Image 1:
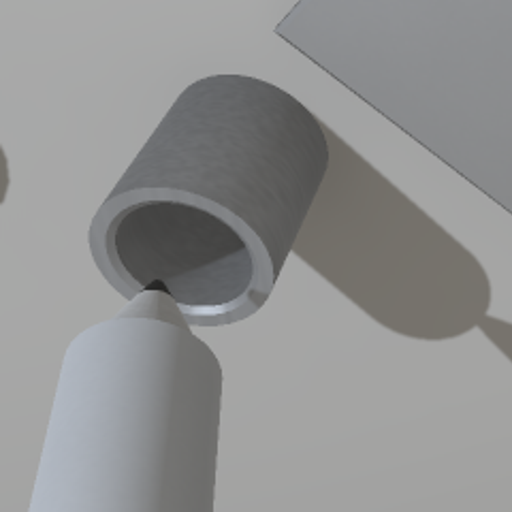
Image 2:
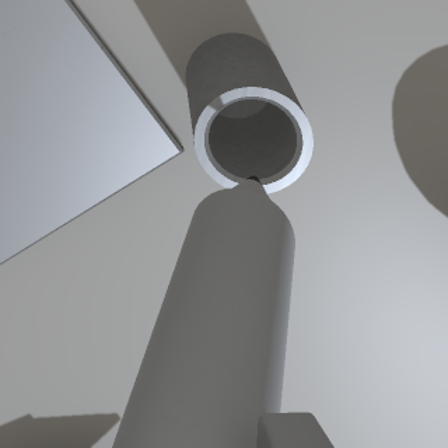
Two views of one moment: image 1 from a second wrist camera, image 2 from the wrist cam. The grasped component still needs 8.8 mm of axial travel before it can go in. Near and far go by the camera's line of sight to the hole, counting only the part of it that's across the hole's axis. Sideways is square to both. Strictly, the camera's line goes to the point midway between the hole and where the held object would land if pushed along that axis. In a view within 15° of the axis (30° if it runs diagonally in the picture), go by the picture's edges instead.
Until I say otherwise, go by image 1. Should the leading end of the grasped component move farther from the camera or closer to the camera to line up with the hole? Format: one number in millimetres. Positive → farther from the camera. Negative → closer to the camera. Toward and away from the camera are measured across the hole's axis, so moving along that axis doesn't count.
2

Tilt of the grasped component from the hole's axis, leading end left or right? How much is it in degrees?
left, 9 degrees

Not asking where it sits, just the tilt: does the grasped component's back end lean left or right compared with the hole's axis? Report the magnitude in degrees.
right, 9 degrees

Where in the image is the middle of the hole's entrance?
(183, 259)

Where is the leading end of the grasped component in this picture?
(158, 284)

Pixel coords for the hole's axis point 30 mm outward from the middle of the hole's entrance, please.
(88, 425)

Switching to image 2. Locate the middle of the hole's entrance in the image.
(252, 141)

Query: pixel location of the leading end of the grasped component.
(254, 179)

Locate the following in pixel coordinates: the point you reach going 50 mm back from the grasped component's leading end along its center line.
(201, 420)

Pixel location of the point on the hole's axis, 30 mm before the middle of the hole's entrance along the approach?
(285, 246)

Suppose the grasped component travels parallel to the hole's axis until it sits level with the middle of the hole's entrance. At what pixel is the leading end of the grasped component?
(246, 153)

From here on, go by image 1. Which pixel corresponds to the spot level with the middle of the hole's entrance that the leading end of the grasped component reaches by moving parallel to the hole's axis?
(182, 242)

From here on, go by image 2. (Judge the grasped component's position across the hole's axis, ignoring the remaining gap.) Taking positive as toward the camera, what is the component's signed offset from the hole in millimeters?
-2 mm

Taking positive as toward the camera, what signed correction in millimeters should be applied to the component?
+2 mm
